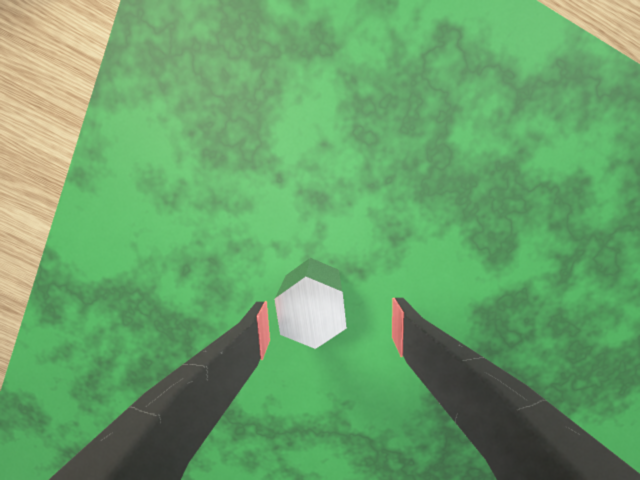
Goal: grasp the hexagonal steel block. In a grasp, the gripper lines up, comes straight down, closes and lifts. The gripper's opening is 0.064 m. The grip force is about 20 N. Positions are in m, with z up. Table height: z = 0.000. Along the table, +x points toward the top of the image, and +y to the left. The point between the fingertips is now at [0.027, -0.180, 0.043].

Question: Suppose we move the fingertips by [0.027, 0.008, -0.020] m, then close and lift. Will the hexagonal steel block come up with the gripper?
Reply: No.

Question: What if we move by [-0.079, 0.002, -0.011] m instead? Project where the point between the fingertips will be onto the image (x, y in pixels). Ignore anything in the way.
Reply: [325, 429]
